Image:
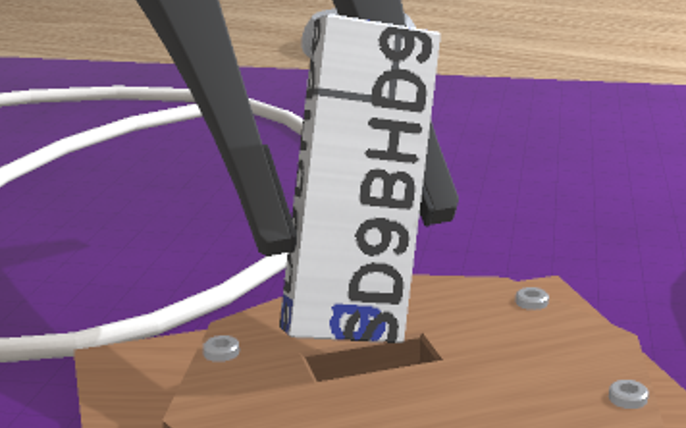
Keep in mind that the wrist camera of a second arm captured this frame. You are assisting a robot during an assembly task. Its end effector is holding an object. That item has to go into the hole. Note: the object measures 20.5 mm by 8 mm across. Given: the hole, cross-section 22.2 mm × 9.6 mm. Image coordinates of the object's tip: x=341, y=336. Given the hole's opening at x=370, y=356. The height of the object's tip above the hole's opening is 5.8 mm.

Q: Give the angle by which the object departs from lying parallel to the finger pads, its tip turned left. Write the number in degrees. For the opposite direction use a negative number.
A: 16

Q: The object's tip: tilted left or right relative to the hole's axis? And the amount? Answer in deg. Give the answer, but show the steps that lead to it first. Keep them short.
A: Tip at x=341, y=336
50 mm back along its center line: x=374, y=51
If it were straight, that would be at x=335, y=56
The difference has a component of 40.1 px right
At about 6.03 px/mm, that's 40.1 / 6.03 = 6.7 mm
Its tail end leans asin(6.7 / 50) = 8° that way, so its tip points left
Answer: Left, 8°

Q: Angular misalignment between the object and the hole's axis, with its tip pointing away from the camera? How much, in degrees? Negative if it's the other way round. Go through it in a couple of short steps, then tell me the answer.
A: If it were straight, the object would be seen about 61° from end-on
It's seen about 80° from end-on
Its tail end leans 80 - 61 = 19° farther from the camera, so its tip points closer to the camera
Answer: -19

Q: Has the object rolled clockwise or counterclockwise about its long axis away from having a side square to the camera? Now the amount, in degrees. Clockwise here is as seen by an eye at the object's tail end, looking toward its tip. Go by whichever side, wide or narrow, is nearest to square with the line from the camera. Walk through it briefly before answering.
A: Across its tip, its midline runs from x=286, y=333 to x=393, y=339
Square to the camera, that would run from x=284, y=330 to x=397, y=342
So it's rolled about 18° counterclockwise
Answer: Counterclockwise, 18°

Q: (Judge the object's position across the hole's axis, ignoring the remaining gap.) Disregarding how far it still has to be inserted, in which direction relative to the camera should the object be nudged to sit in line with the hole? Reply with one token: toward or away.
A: away

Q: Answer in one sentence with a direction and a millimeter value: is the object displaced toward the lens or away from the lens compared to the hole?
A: It is displaced 3.0 mm toward the lens.

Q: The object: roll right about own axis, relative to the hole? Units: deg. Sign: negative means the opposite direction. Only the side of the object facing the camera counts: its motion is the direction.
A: 0
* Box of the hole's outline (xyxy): [304, 334, 437, 379]
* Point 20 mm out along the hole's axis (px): x=369, y=254
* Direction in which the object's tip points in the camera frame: [-0.12, 0.99, 0.03]
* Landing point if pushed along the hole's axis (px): x=341, y=365
